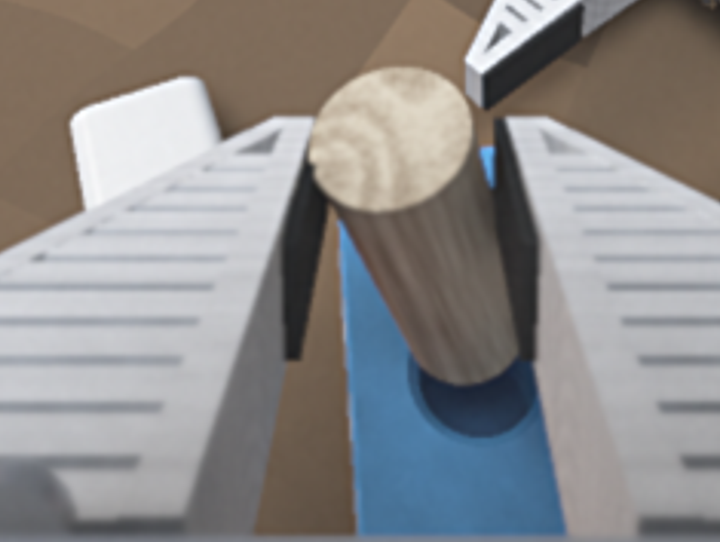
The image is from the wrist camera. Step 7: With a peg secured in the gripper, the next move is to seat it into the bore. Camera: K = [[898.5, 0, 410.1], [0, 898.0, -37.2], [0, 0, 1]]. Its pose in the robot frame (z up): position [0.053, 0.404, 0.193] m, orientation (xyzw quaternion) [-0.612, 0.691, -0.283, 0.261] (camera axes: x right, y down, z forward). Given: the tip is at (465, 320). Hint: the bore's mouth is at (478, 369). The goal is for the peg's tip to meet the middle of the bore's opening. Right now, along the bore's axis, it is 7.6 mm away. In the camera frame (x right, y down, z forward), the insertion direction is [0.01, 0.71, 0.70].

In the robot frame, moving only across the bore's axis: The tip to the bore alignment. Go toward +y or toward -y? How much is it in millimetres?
1.5 mm -y

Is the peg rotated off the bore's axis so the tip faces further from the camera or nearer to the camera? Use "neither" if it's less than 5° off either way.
neither

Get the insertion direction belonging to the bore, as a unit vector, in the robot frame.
[0.00, 0.00, -1.00]

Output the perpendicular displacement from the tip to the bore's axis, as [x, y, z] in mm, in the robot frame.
[-4.1, -1.5, 0.0]

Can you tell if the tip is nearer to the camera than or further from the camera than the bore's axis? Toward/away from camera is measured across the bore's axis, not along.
further

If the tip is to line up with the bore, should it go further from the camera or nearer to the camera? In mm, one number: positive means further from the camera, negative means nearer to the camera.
-3.6

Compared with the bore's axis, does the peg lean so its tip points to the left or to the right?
right
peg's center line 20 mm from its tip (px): (439, 257)
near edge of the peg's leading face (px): (460, 384)
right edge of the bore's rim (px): (539, 377)
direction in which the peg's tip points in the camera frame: [0.21, 0.68, 0.70]
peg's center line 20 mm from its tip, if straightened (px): (470, 252)
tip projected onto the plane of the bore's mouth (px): (464, 342)
